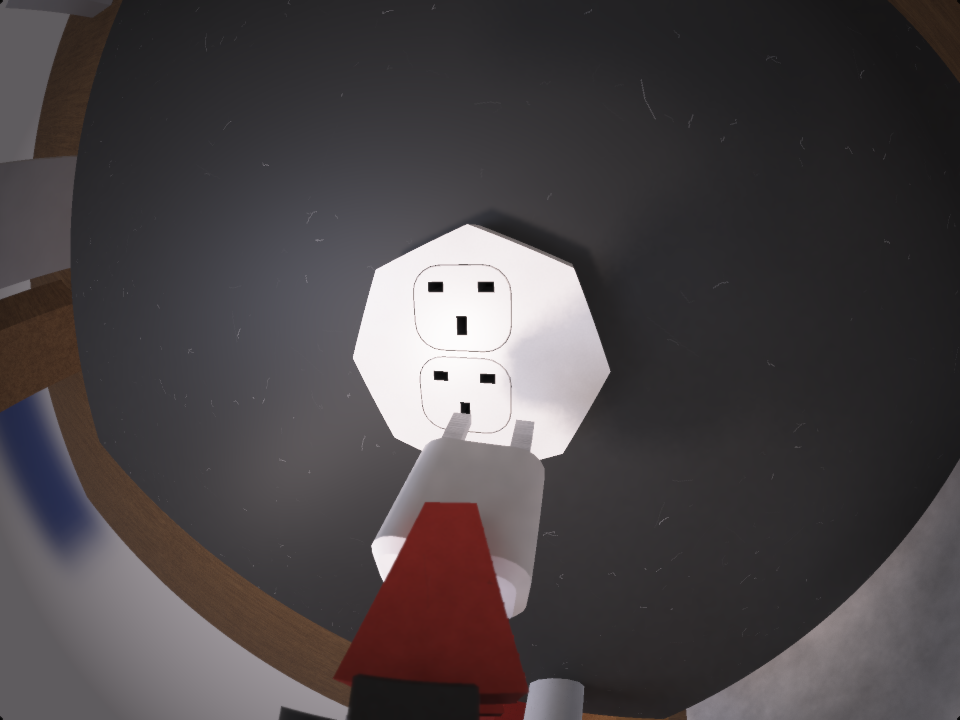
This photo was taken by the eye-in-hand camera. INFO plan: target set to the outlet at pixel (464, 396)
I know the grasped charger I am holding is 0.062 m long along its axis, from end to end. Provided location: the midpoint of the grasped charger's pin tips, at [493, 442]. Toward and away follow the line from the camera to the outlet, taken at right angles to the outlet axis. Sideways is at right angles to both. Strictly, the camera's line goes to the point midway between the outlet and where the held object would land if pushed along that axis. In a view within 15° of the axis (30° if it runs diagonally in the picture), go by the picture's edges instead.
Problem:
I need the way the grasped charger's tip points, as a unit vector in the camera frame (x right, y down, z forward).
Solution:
[0.21, -0.42, 0.88]
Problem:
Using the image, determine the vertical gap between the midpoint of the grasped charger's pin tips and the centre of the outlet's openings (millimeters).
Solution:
37.8 mm
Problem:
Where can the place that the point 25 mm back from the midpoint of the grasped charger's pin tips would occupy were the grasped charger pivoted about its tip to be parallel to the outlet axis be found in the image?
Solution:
[478, 484]
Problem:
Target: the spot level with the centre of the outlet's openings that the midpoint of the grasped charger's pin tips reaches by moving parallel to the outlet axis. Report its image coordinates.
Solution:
[508, 398]
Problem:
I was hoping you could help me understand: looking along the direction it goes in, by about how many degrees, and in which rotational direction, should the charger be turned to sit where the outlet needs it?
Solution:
2.8° counterclockwise
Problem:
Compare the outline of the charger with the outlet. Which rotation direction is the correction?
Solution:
Counterclockwise
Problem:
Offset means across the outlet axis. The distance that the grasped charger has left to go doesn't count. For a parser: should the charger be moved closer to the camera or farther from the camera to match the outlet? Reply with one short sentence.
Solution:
It should be moved farther from the camera.
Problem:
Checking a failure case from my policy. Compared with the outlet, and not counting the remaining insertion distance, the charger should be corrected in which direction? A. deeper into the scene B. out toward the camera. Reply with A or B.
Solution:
A
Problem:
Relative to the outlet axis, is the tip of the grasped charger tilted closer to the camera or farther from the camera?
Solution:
Closer
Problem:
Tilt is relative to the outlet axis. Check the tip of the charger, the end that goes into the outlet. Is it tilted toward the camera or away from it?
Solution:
Toward the camera
